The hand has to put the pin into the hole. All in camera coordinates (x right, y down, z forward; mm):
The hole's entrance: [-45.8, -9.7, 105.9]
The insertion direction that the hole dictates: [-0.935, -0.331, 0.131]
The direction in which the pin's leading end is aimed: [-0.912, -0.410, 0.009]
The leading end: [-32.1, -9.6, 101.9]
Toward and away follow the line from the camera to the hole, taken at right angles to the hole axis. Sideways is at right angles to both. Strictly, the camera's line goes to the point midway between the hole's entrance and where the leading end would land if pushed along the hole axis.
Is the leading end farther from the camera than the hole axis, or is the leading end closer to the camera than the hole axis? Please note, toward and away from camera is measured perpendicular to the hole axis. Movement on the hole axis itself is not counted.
Closer
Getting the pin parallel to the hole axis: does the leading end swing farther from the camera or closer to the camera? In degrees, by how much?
Farther, 7.1°
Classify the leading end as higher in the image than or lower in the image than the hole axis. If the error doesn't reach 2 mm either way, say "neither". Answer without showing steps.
Higher
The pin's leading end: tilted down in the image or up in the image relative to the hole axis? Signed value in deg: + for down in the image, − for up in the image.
-4.4
